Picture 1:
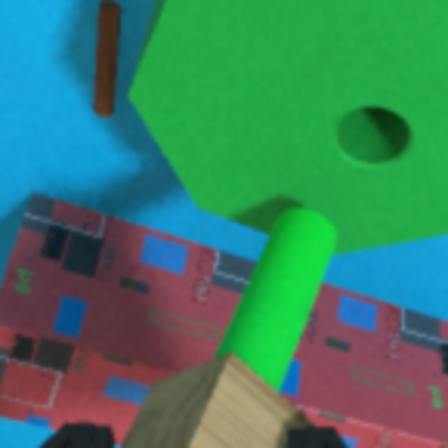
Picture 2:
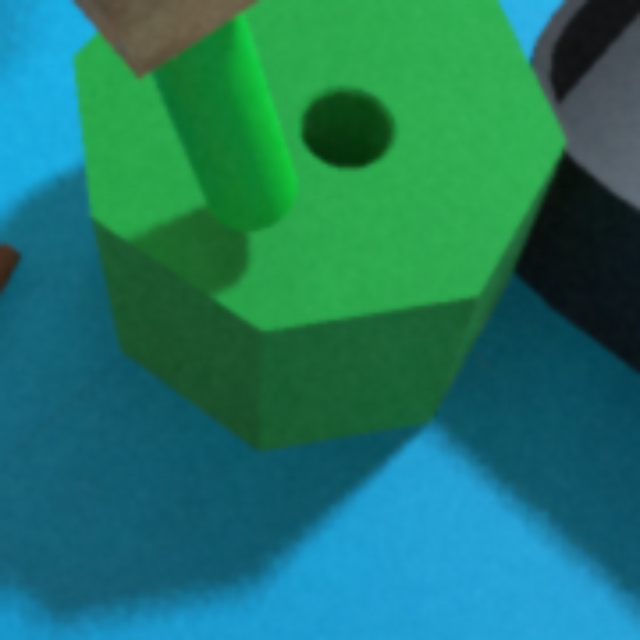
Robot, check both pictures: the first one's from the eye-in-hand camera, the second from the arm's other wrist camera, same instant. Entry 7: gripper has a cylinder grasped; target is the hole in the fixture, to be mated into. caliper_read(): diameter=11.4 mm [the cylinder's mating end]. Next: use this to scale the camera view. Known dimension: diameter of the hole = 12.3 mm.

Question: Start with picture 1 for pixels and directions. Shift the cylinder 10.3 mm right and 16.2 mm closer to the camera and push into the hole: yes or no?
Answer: No. Swing the cylinder's rear end 13 degrees right, pivoting on its tip. Then make that move, and push it straight in.
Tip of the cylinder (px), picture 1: (306, 232)
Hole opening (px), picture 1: (372, 138)
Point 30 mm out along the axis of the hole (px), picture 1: (367, 273)
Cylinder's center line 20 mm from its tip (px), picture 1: (271, 315)
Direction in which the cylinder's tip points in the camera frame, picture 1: [0.24, -0.76, 0.61]
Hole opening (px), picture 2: (345, 127)
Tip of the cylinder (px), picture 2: (251, 190)
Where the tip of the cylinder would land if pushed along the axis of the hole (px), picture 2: (251, 219)
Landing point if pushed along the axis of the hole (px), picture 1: (309, 202)
